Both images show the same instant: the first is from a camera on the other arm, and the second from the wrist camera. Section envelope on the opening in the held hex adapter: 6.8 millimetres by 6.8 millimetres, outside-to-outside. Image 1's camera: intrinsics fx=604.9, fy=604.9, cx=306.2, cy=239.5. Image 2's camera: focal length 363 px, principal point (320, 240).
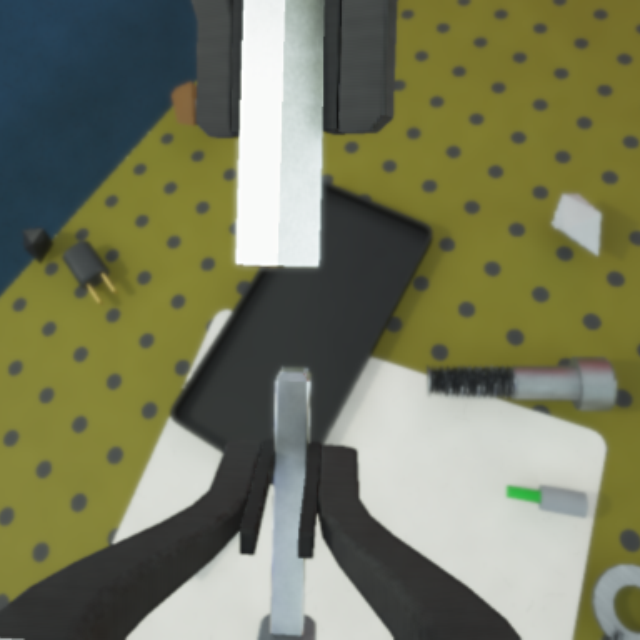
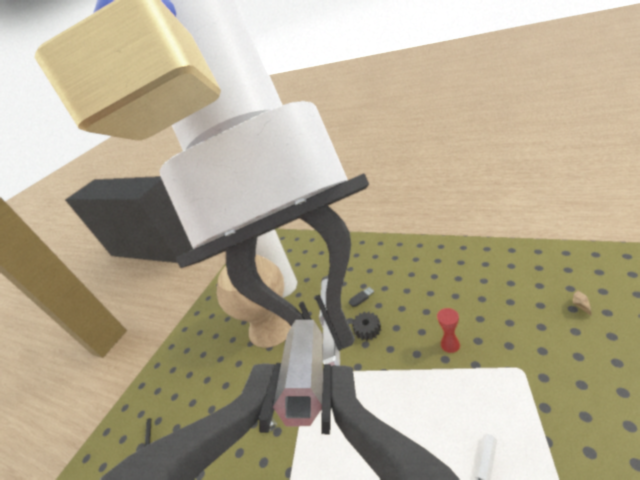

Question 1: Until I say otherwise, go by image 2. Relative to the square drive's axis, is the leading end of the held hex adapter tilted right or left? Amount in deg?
Left, 1°
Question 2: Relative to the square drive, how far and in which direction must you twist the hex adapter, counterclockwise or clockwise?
Twist it 24° counterclockwise.
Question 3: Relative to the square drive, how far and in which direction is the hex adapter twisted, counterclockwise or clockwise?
It's twisted 24° clockwise.
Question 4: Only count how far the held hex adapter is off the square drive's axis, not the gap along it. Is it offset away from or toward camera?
Toward
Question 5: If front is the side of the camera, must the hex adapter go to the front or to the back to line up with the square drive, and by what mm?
To the back, 25 mm.
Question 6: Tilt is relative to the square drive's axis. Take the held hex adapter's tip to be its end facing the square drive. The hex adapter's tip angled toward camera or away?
toward
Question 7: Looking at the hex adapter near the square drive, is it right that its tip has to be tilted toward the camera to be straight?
No
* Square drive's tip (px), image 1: (293, 369)
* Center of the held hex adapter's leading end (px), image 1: (277, 265)
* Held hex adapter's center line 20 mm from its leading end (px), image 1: (281, 128)
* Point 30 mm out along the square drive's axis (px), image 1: (297, 213)
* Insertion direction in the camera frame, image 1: [-0.03, 1.00, 0.04]
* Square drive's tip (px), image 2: (331, 366)
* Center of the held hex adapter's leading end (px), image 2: (304, 333)
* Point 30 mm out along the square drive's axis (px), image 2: (332, 407)
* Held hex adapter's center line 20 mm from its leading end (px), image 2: (302, 362)
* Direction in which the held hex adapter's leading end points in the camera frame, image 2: [0.00, -0.21, 0.98]
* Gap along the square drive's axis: 22 mm
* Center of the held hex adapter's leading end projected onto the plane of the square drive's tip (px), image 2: (307, 312)
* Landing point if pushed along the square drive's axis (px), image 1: (274, 416)
